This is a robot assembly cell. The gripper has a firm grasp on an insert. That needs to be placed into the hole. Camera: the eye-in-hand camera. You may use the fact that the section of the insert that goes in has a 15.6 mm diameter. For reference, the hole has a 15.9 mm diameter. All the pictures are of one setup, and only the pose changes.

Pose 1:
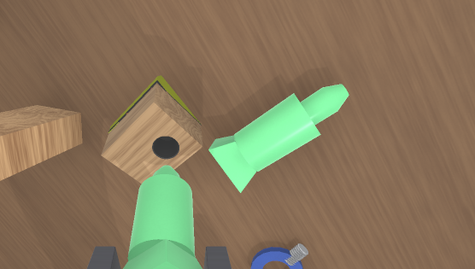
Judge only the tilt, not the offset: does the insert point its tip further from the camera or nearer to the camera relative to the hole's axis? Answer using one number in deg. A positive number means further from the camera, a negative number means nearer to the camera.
0.0
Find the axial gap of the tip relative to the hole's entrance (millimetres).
17

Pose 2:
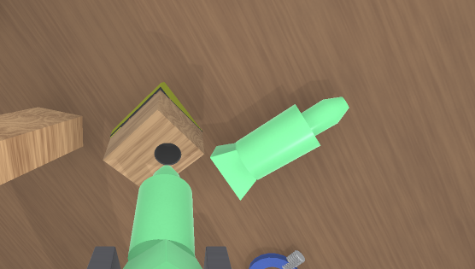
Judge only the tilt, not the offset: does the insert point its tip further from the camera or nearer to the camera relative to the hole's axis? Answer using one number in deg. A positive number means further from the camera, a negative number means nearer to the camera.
0.0
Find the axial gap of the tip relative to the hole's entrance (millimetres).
16

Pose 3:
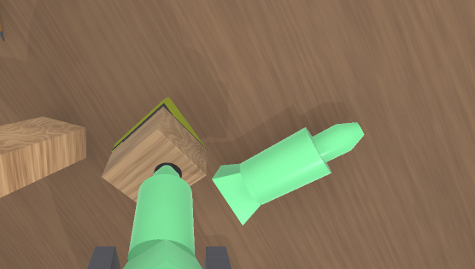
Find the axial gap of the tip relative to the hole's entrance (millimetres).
2

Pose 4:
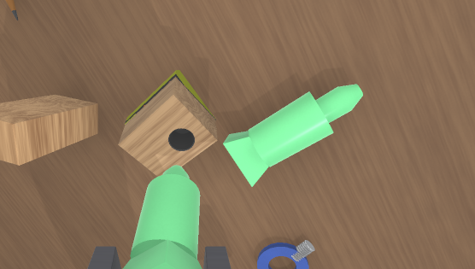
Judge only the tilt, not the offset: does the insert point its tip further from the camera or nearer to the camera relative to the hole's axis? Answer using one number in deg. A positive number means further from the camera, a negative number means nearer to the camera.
-0.3
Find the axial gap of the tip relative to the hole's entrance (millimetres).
25

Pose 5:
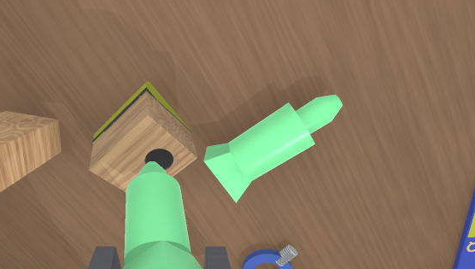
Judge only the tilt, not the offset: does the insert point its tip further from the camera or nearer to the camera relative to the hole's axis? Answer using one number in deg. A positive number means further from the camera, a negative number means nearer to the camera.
+0.1
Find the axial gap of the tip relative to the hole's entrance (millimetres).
5

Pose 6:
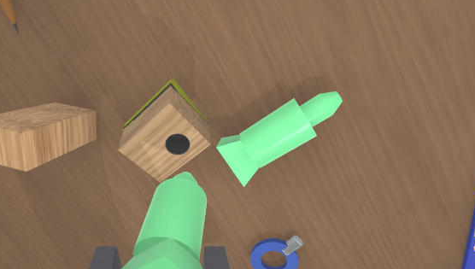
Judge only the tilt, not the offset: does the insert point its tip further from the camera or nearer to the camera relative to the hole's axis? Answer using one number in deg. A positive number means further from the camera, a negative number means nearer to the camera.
+4.2
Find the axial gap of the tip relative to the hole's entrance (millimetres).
35

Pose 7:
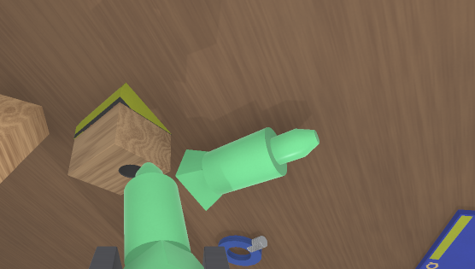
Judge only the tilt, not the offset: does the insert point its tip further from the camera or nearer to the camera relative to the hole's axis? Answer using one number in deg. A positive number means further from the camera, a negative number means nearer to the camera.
+20.7
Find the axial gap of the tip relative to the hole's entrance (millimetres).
3

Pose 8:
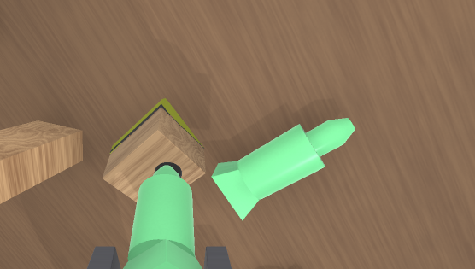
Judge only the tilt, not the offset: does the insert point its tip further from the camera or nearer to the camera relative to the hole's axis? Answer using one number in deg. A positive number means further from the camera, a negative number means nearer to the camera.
-0.1
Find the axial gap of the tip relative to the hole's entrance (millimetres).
5
